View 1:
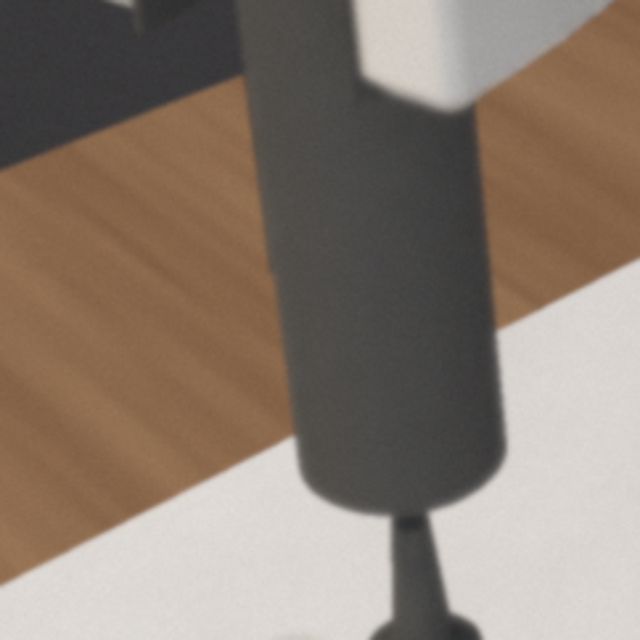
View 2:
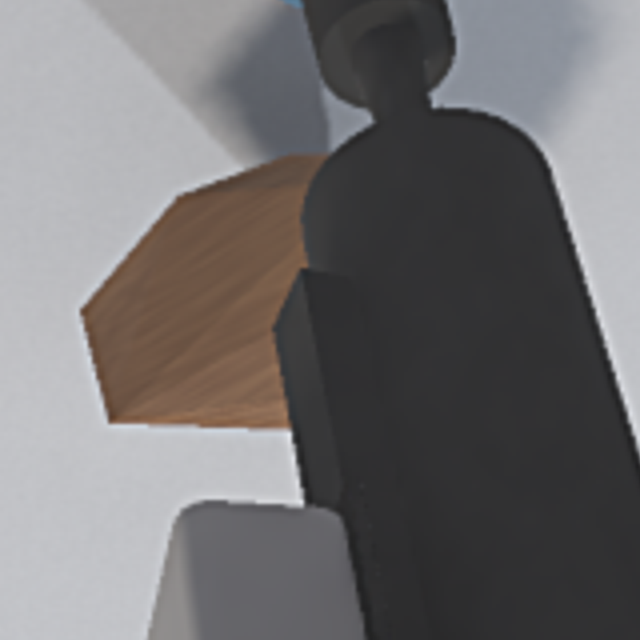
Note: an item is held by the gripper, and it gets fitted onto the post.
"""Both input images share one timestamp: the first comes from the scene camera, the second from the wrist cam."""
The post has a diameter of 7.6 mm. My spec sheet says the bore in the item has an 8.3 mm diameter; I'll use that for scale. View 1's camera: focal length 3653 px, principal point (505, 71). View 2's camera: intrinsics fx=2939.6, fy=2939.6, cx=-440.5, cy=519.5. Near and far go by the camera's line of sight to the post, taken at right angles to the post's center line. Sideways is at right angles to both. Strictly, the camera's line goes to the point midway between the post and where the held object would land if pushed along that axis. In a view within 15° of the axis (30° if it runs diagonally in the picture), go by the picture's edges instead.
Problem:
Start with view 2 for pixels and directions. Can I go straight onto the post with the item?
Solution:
Yes. It's lined up and straight, so guide it straight on.
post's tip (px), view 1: (410, 520)
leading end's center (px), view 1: (403, 457)
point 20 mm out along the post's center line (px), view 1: (376, 219)
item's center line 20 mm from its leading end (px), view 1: (368, 150)
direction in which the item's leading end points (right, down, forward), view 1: [0.08, 0.87, 0.48]
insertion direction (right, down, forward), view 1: [0.08, 0.87, 0.48]
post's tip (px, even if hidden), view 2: (412, 155)
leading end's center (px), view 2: (425, 206)
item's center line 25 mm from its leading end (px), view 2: (515, 557)
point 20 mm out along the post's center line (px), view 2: (479, 415)
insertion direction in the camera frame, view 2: [0.07, -0.67, 0.74]
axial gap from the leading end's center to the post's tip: 4.3 mm
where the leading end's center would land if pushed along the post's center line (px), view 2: (412, 155)
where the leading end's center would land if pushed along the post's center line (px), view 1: (410, 520)
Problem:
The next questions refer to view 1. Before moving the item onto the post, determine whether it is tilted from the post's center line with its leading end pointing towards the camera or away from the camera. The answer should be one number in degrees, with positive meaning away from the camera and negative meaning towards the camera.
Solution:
0
